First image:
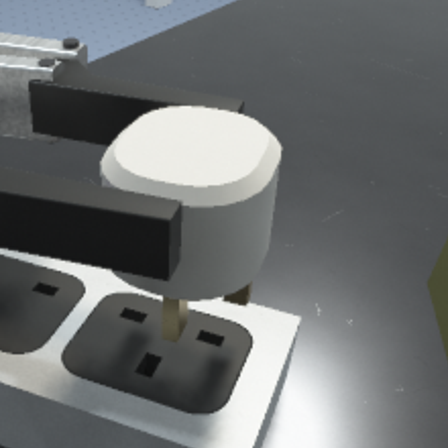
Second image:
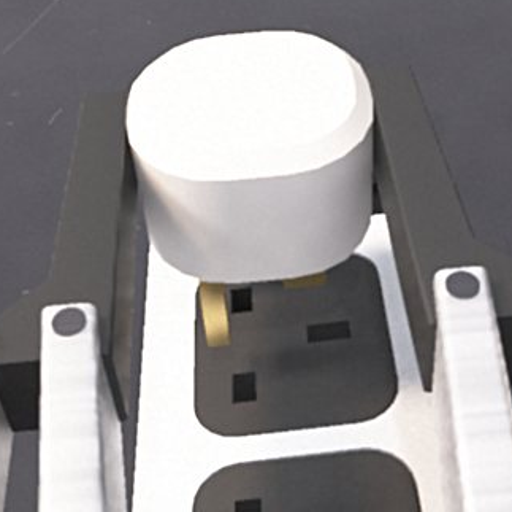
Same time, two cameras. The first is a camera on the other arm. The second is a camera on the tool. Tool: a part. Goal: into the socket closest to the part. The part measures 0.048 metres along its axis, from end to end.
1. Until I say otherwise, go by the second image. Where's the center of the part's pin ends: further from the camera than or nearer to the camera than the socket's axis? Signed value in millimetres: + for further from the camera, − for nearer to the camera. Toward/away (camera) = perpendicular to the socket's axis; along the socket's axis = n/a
4.9
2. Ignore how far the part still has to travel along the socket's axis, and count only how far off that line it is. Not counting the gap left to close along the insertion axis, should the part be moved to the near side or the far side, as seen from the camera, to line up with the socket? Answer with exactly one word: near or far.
near
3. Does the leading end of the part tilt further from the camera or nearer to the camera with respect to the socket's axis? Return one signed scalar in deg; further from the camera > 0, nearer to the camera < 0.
3
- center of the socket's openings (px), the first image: (159, 347)
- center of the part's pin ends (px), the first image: (183, 313)
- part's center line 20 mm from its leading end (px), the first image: (187, 249)
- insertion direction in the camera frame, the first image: [-0.04, 0.81, 0.59]
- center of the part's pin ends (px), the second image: (266, 284)
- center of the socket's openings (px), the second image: (290, 336)
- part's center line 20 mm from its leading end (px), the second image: (259, 210)
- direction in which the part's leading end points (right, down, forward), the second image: [0.06, 0.76, 0.65]
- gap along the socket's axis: 10.5 mm
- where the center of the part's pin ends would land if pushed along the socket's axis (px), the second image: (272, 320)
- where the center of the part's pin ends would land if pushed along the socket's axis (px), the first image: (180, 345)
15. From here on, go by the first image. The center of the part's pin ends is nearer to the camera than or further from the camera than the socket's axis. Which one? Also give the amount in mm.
1.9 mm further
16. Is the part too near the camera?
No
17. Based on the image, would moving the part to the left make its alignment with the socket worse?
No
